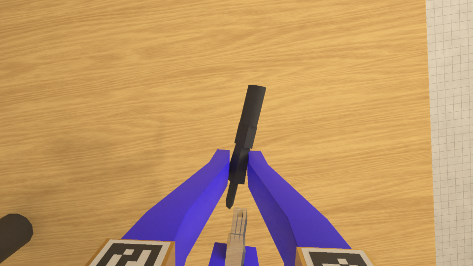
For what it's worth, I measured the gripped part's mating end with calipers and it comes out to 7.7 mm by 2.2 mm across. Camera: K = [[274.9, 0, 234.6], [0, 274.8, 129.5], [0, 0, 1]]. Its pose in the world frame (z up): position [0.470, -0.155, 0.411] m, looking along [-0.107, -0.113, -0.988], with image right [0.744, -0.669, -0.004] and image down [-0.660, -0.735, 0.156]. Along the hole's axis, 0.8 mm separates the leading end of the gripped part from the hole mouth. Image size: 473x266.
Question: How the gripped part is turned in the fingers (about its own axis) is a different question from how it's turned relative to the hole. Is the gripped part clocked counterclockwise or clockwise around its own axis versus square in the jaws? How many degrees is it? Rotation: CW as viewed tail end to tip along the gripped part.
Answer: Hard to tell from this view: somewhere between 21 deg counterclockwise and 57 deg counterclockwise. A closer look or another angle would help.
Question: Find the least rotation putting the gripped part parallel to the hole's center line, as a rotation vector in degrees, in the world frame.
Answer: [5, -6, 6]
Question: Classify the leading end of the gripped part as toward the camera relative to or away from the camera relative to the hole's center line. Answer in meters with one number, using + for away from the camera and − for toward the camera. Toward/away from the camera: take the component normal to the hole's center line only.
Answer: 0.003
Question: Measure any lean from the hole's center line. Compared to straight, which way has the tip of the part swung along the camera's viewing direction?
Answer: Toward the camera
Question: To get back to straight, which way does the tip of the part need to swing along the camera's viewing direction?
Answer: Away from the camera
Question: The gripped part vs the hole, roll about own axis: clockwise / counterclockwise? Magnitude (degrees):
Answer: Unclear from this view: probably between 4 deg clockwise and 32 deg counterclockwise. I'd look again from closer, or from another side.
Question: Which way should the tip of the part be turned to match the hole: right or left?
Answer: Right
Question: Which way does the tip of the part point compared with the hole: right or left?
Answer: Left
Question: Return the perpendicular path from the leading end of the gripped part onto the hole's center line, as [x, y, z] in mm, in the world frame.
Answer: [4.8, -5.8, 3.5]
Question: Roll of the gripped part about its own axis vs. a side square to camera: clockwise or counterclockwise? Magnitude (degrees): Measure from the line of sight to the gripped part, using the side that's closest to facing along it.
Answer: Can't tell exactly from this view: somewhere between 1 deg counterclockwise and 38 deg counterclockwise. I'd look again from closer, or from another side.
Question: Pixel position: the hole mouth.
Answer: (240, 213)
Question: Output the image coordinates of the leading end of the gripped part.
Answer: (228, 207)
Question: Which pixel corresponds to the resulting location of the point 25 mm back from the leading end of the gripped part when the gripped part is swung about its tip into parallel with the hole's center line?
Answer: (233, 168)
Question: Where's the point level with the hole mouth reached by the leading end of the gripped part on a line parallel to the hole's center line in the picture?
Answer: (228, 208)
